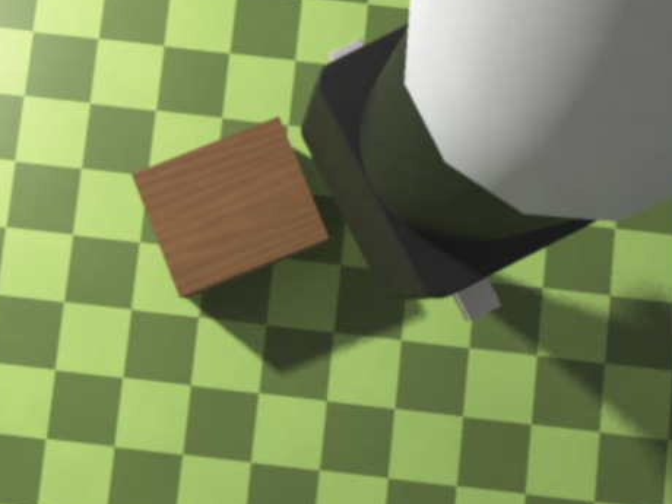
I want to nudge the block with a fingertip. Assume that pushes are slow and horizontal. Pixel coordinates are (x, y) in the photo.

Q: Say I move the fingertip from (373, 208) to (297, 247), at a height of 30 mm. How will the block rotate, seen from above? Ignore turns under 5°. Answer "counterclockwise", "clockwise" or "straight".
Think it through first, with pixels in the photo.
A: In the photo, it goes mostly left.
The center of mass is at (230, 211).
The push's line passes below the center of mass.
Pushing left, below the center of mass, turns it clockwise.
Answer: clockwise
